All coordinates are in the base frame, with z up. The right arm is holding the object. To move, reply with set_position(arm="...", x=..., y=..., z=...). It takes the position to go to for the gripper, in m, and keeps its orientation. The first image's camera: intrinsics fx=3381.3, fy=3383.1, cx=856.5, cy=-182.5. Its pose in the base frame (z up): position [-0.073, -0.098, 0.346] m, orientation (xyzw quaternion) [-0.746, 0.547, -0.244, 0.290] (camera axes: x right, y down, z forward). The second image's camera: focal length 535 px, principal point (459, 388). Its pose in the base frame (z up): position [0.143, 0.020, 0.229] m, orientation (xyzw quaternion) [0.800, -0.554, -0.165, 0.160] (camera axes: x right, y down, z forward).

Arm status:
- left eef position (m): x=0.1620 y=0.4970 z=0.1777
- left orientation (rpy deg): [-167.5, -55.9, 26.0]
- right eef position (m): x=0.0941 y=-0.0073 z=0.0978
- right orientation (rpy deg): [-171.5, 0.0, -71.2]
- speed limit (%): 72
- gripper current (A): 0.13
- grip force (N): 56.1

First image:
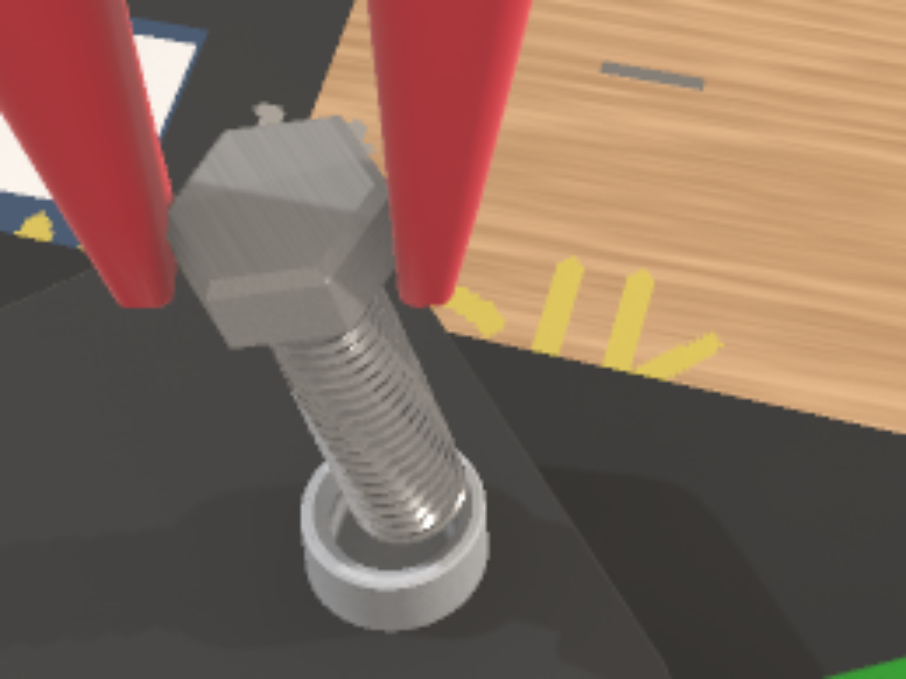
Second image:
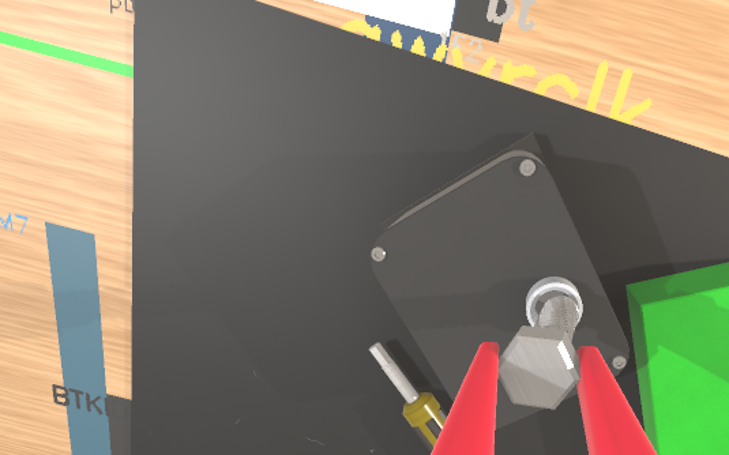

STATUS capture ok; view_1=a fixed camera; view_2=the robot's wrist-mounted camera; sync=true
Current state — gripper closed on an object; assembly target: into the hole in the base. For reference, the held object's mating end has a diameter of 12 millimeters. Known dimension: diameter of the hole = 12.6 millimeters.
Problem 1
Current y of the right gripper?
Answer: -0.0073

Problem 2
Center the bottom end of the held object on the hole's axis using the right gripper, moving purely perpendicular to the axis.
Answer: set_position(arm="right", x=0.0935, y=-0.0055, z=0.0978)
